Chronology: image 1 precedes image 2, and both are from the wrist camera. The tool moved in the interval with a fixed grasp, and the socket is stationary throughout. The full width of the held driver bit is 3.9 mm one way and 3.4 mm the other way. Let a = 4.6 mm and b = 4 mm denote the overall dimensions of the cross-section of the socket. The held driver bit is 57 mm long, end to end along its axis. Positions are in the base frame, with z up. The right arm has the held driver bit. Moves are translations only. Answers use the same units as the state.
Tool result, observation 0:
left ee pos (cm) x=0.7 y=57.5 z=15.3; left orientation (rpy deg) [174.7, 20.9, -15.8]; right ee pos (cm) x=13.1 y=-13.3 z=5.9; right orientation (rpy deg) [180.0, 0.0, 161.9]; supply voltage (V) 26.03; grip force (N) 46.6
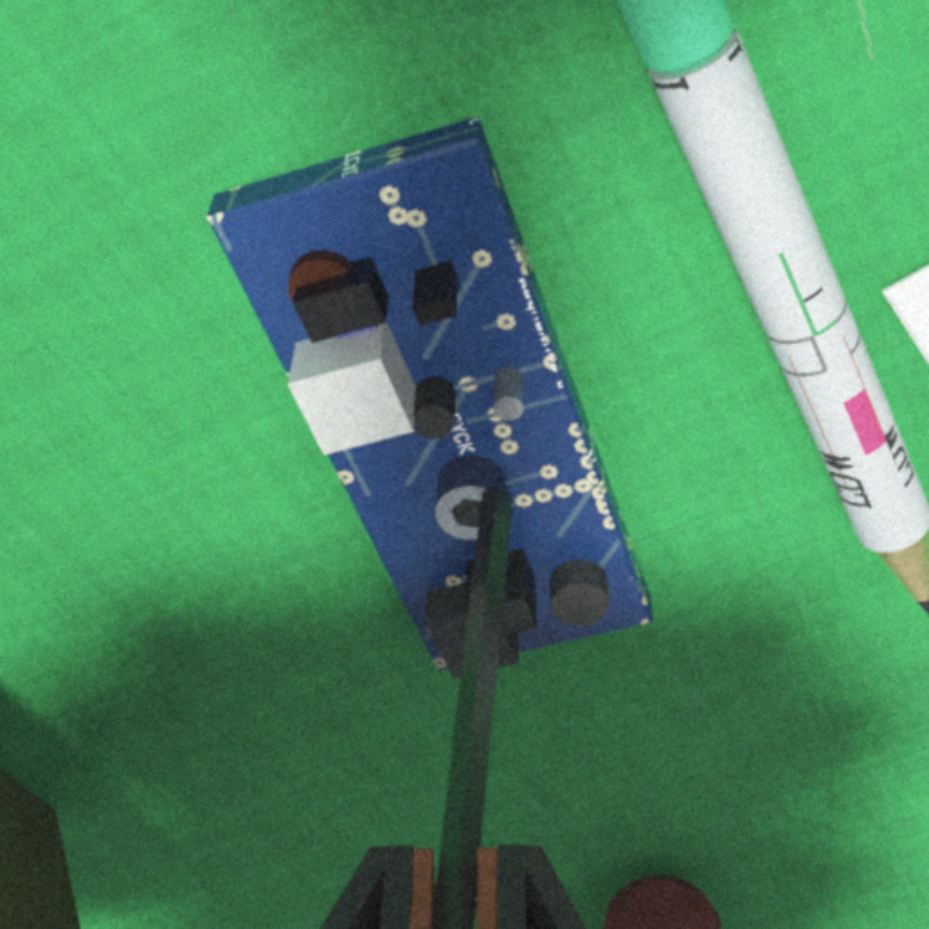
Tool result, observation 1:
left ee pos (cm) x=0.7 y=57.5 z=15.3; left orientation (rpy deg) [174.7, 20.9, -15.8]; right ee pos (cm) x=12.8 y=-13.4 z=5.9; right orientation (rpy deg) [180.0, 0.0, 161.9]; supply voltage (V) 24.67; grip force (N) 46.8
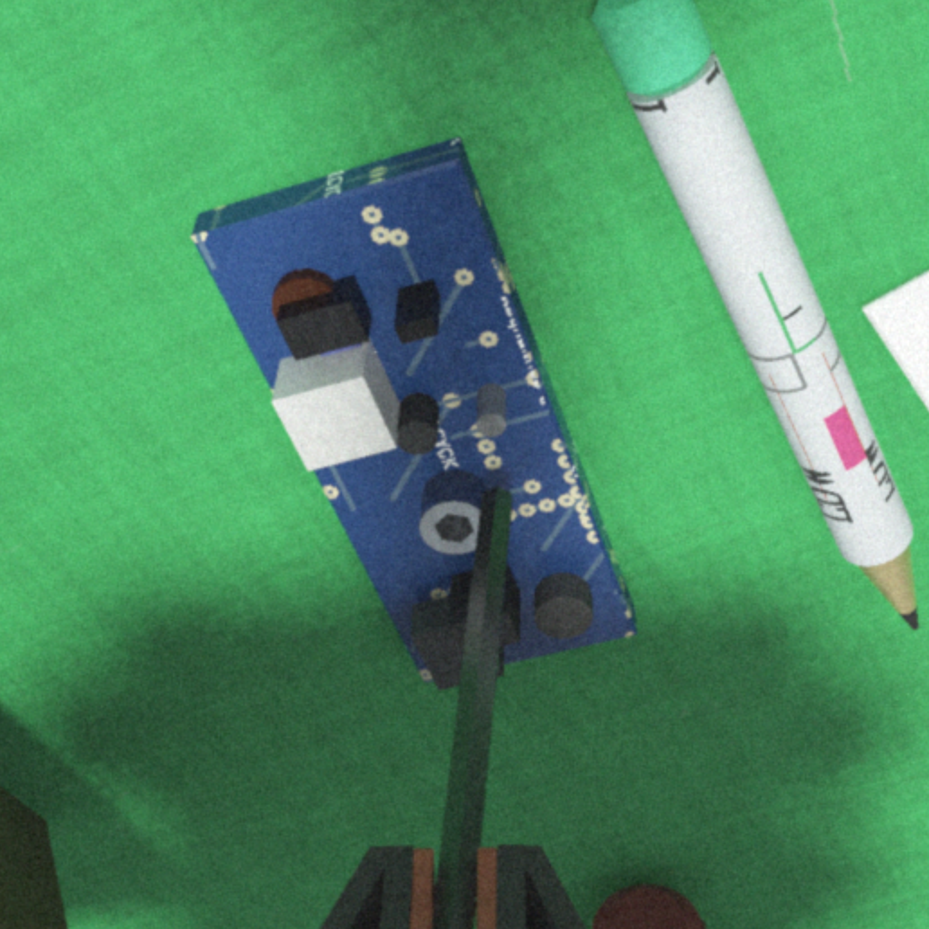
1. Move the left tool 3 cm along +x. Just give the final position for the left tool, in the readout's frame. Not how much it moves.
x=3.7 y=57.5 z=15.3
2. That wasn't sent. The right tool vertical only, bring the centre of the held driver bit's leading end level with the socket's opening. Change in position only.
x=0.0 y=0.0 z=0.0
